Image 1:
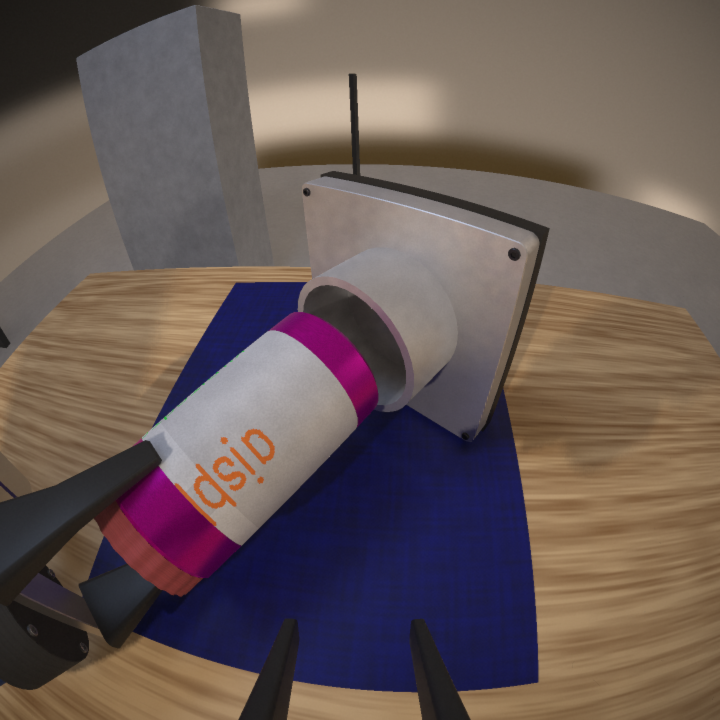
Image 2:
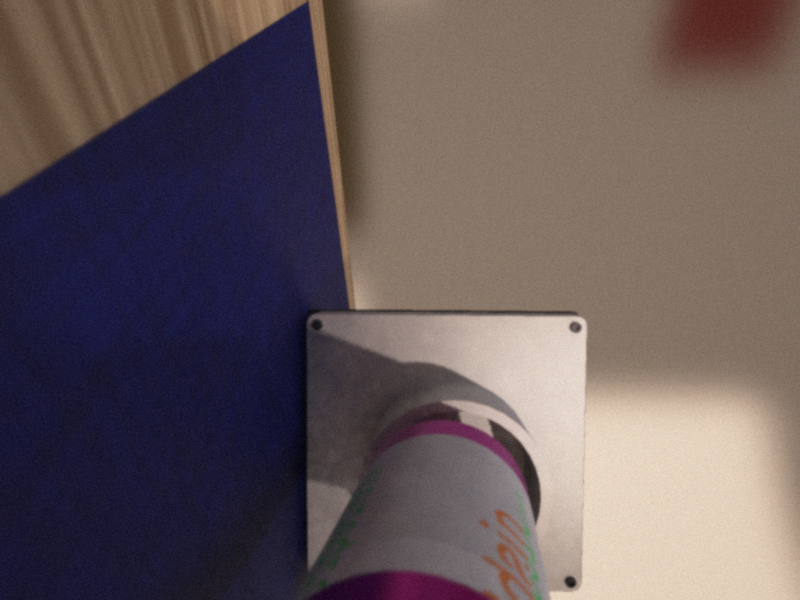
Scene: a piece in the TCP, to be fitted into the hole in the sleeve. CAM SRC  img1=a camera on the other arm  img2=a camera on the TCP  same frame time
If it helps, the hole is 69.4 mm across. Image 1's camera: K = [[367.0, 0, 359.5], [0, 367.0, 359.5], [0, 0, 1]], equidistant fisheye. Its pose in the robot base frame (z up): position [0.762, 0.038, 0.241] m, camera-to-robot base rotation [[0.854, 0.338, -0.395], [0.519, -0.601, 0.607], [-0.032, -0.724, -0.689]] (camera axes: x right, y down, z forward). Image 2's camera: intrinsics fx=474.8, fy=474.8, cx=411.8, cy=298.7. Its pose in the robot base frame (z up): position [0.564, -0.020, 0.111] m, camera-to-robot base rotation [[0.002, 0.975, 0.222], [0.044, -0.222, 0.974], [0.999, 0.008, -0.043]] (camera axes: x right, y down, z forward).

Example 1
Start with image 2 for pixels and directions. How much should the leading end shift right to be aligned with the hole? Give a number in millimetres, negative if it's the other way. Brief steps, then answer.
Leading end at (444,498), hole at (454,496)
Gap along the axis ≈ 10.1 mm
Pushed straight in, it lands at (444,487)
Its miss has a component of 9.5 px left
Scale that way ≈ 2.48 px/mm
Offset = 9.5 / 2.48 = 3.8 mm
Answer: +3.8
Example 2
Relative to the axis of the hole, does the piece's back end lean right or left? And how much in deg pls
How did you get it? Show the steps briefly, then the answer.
Leading end at (444,498)
50 mm back along its center line: (431,585)
If it were straight, that would be at (449,581)
The difference has a component of 17.9 px left
At about 3.61 px/mm, that's 17.9 / 3.61 = 5.0 mm
Its back end leans asin(5.0 / 50) = 6° that way, so its leading end points right
Answer: 6° left
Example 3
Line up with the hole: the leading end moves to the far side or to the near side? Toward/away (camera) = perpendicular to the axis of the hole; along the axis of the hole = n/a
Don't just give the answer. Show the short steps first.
Image 2: leading end at (444,498), hole at (454,496)
Image 1: leading end at (331,362), hole at (349,348)
Let g be the gap along the axis, d the offset away from image 2's camera, and s the offset to the right in image 2
s ≈ -3.8 mm
In image 2 it looks 0.5 mm out along the axis: 0.42 g + 0.91 d + 0.02 s = 0.5
In image 1 it looks 11.5 mm out along the axis: 0.85 g - 0.36 d - 0.38 s = 11.5
Solving: g = 10.1 mm, d = -4.0 mm
Answer: far side
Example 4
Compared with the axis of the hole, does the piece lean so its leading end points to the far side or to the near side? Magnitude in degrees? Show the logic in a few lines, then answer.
Leading end at (444,498)
50 mm back along its center line: (431,585)
If it were straight, that would be at (449,581)
The difference has a component of 3.5 px to the far side
At about 3.52 px/mm, that's 3.5 / 3.52 = 1.0 mm
Its back end leans asin(1.0 / 50) = 1° that way, so its leading end points to the near side
Answer: 1° to the near side
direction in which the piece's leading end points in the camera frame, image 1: [0.64, -0.61, 0.47]
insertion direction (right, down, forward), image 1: [0.67, -0.53, 0.53]
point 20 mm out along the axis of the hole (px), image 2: (456,521)
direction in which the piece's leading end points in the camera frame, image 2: [0.14, -0.07, 0.99]
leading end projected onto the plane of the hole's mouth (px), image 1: (345,351)
